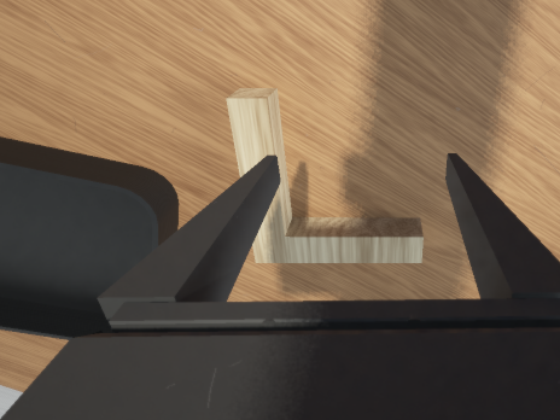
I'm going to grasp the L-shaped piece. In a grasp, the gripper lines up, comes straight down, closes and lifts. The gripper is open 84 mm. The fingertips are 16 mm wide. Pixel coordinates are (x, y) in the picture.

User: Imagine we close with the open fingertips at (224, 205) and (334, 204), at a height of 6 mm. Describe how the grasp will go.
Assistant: It's held firmly, and lifts cleanly.
